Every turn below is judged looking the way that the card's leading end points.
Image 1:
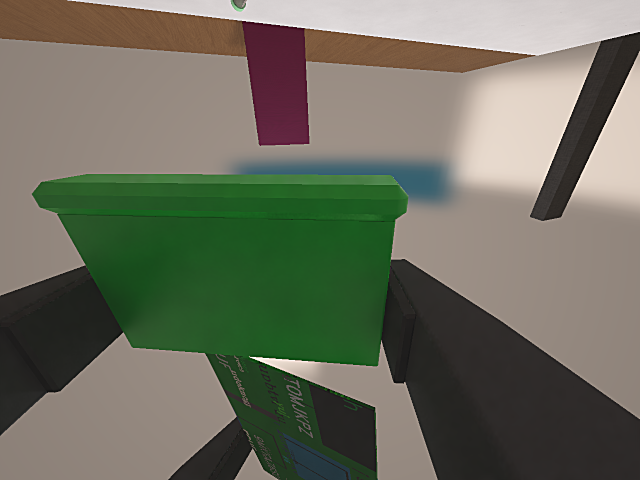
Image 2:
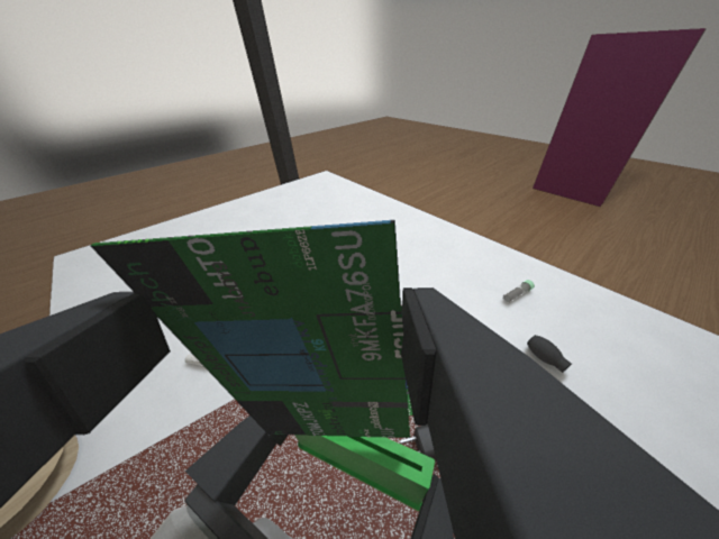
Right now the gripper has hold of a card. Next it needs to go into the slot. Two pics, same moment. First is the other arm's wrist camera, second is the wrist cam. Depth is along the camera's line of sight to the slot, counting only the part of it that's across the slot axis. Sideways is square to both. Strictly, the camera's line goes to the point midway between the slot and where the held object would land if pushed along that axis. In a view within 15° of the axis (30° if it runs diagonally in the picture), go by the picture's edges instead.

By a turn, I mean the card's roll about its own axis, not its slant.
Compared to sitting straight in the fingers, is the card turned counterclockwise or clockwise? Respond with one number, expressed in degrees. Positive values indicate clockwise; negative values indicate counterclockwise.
5.5
